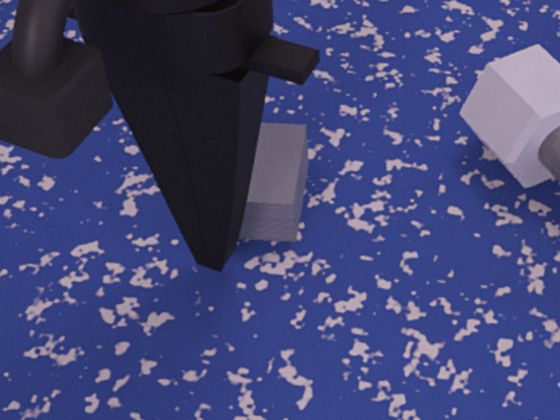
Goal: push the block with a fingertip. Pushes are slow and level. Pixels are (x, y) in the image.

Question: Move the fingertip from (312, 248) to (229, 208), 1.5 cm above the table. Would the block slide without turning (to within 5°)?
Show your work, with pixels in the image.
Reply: In the image, it goes mostly left.
The center of mass is at (264, 180).
The push's line passes below the center of mass.
Pushing left, below the center of mass, turns it clockwise.
Answer: No
